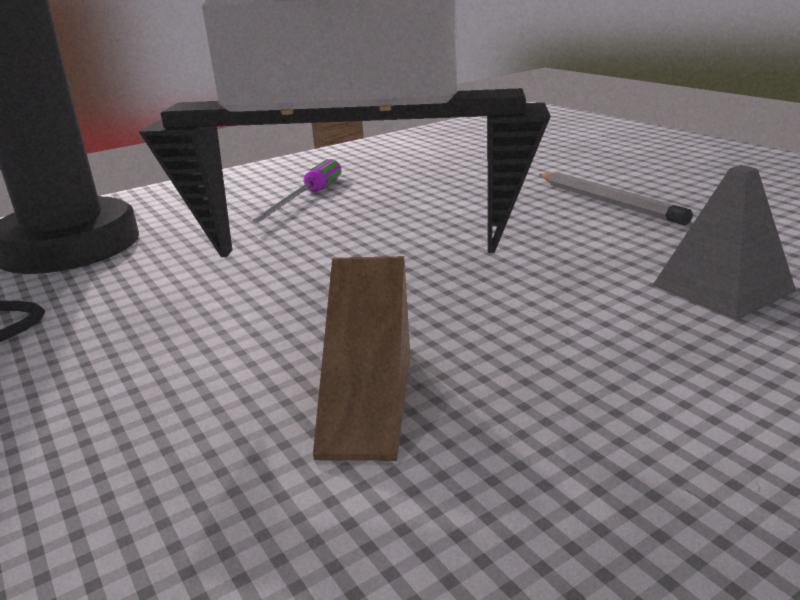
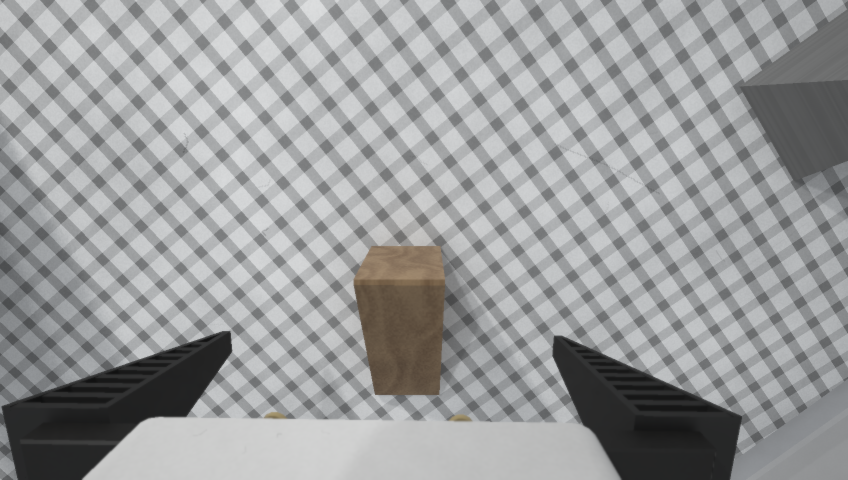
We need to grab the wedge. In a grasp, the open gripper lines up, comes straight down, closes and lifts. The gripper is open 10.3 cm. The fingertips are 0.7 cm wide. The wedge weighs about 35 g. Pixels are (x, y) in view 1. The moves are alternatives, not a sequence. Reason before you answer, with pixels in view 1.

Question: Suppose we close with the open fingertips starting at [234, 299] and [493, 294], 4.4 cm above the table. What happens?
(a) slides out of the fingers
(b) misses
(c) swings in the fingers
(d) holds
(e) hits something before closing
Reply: Way in: clear.
Between the pads: nothing. They close 0.9 cm short of it.
Answer: b

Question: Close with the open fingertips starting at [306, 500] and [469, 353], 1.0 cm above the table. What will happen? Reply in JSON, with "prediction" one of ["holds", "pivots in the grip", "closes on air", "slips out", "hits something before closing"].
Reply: Way in: clear.
The fingers overlap it by 0.6 cm from their tips.
They meet a corner or a slope.
That's too steep for friction to hold.
Answer: {"prediction": "slips out"}
